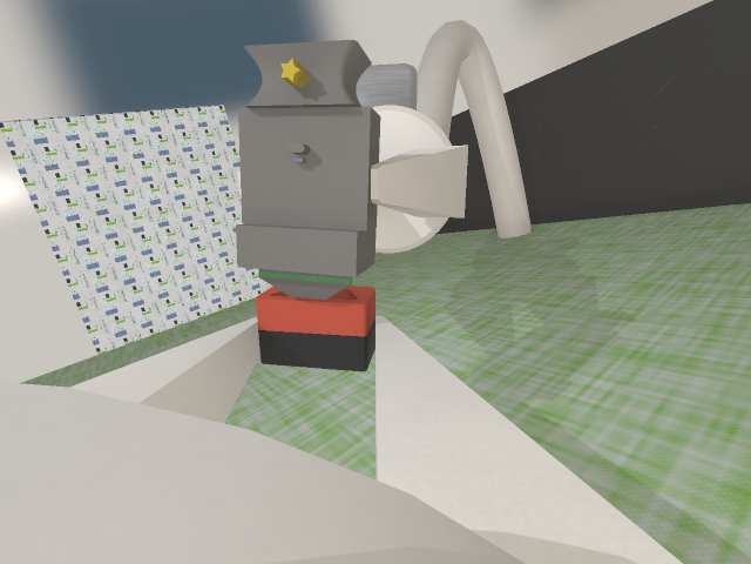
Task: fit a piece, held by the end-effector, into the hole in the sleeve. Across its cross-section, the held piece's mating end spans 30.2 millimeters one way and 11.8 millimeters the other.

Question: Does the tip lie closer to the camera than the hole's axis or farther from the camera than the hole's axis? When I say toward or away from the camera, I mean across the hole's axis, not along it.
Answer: closer
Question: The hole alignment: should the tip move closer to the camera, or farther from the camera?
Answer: farther
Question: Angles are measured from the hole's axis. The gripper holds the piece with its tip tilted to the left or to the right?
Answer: The tip is tilted to the left.
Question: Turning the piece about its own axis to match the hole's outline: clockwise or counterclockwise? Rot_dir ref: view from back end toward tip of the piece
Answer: counterclockwise
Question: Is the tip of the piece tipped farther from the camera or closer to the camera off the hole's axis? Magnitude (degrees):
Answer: closer, 2 degrees
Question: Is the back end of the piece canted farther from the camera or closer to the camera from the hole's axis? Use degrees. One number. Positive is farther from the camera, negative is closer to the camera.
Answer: +2
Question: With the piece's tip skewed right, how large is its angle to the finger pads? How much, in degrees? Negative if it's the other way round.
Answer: -2
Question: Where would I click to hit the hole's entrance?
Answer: (317, 292)
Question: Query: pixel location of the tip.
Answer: (310, 296)
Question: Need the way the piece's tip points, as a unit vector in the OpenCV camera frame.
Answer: [-0.04, 0.98, 0.21]
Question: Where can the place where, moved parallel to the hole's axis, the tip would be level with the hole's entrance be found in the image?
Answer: (310, 301)
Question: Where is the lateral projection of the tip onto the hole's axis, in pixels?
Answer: (317, 287)
